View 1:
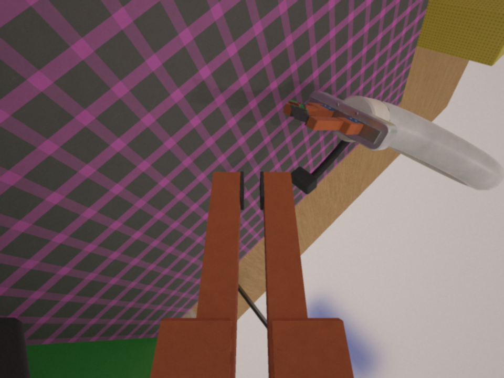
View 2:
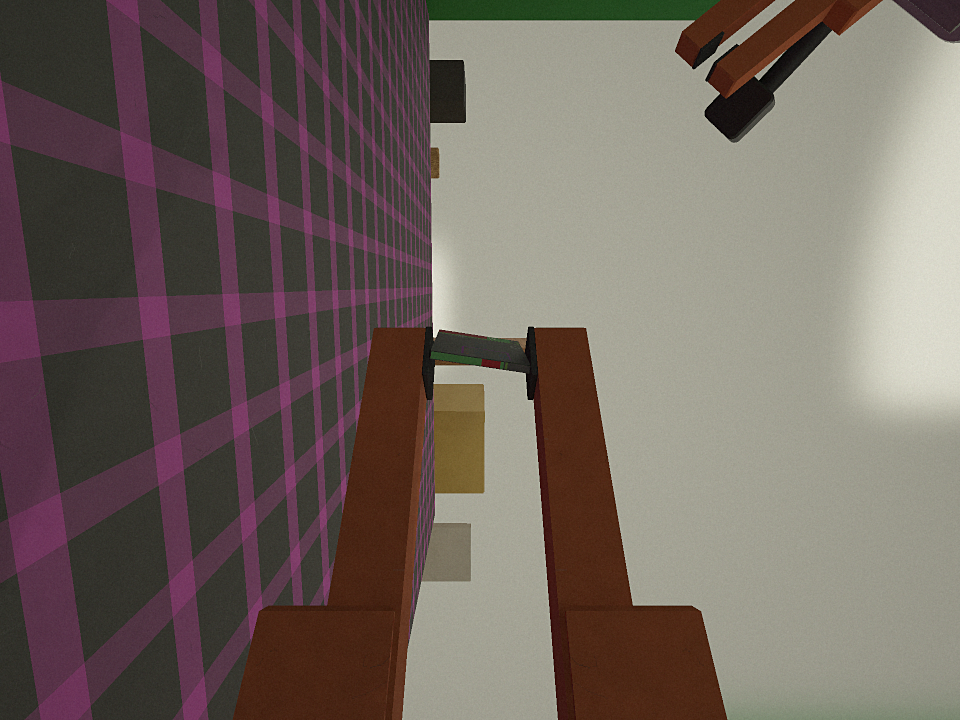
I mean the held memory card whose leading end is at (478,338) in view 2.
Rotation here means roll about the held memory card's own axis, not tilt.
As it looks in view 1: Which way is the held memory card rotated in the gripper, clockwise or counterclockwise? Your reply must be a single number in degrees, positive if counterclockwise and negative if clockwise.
+9
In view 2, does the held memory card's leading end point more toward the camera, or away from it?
away
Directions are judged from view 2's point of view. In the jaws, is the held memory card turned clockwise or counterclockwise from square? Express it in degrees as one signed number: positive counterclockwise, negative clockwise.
-9
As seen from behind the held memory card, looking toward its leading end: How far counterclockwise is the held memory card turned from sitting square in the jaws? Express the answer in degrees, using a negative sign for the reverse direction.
-9
